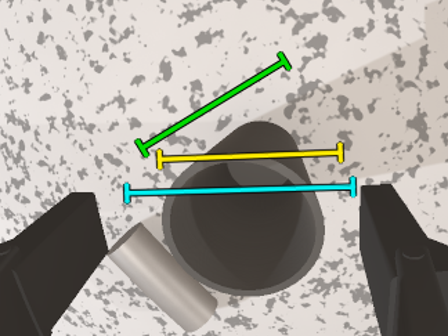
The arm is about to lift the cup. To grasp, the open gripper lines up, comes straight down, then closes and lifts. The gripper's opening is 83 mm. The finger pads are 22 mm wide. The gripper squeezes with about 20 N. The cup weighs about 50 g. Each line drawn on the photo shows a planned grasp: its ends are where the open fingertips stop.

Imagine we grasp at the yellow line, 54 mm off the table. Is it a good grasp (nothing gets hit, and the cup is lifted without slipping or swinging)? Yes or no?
Yes
